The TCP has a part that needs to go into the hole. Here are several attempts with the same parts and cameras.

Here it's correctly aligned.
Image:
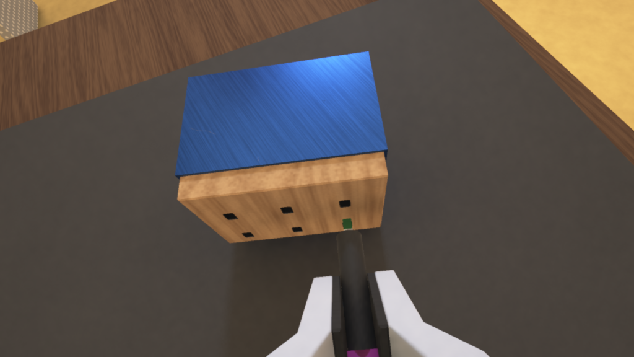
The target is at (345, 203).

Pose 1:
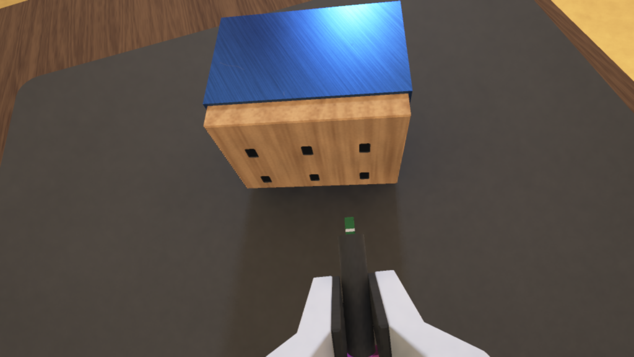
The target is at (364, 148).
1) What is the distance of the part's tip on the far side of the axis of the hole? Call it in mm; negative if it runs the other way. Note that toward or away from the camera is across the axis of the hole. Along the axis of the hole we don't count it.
0
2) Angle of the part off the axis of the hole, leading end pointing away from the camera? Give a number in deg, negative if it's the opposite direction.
-13.9
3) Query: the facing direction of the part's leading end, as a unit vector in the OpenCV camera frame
[-0.07, -0.97, 0.23]

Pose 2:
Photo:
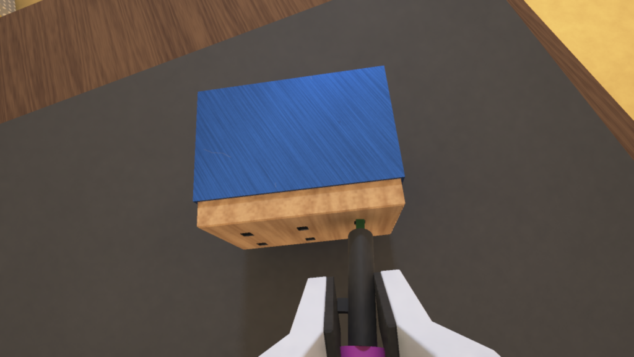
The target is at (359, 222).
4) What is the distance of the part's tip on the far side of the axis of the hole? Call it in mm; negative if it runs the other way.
-4
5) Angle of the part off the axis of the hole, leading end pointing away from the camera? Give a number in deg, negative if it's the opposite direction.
11.7
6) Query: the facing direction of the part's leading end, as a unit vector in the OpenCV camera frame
[0.05, -0.85, 0.52]

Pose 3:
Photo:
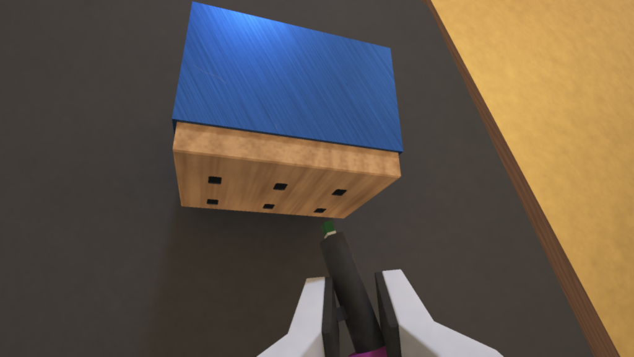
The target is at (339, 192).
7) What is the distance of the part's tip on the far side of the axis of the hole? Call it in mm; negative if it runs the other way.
0
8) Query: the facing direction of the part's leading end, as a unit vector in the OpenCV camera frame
[-0.32, -0.87, 0.37]

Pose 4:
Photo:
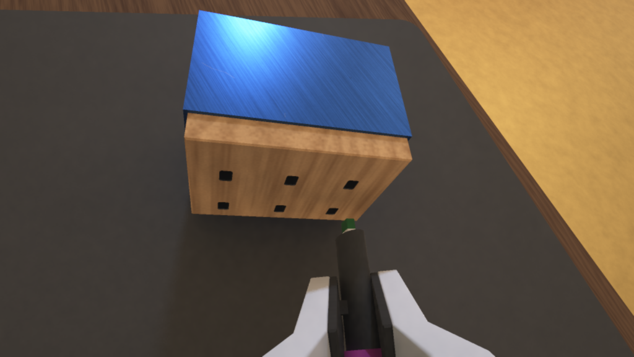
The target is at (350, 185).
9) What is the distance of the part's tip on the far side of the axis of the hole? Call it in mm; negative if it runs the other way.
6
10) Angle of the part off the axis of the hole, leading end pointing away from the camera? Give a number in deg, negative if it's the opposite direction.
-2.3
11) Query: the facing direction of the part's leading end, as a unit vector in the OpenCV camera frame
[-0.07, -0.88, 0.46]

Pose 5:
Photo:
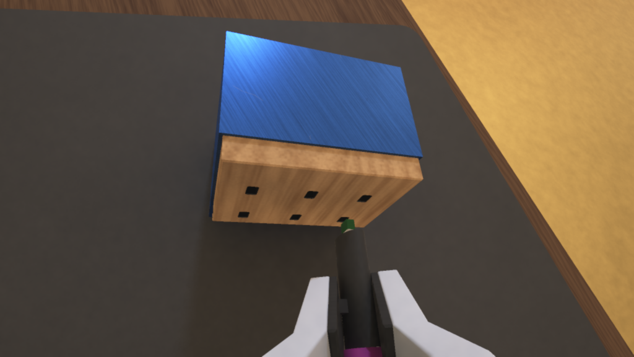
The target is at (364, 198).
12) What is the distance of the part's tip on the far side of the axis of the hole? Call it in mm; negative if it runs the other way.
-5
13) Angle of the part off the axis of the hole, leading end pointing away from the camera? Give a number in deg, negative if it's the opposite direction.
2.7
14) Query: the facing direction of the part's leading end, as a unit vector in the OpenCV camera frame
[-0.07, -0.86, 0.50]

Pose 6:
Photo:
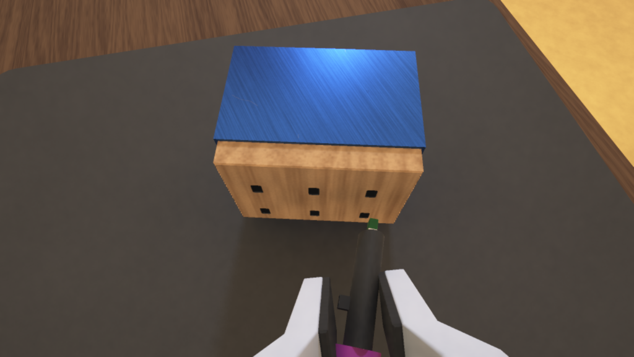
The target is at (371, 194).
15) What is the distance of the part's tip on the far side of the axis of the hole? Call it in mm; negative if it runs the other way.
-2
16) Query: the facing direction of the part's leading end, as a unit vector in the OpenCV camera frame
[0.19, -0.88, 0.44]
